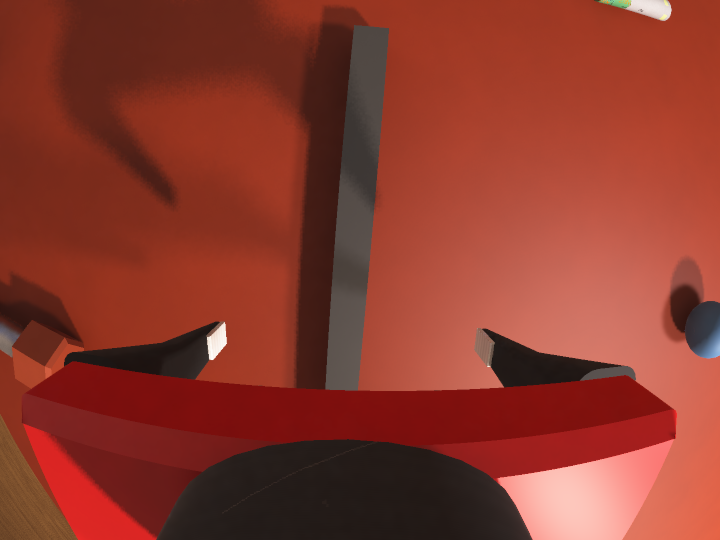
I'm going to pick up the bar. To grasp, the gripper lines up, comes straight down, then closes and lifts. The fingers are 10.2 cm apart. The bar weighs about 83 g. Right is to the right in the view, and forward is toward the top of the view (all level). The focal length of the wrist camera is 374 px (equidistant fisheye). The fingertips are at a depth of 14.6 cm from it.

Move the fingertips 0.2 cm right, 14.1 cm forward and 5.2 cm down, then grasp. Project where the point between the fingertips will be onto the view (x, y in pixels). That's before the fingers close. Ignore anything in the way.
(355, 39)

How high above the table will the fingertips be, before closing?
0.4 cm

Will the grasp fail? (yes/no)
no
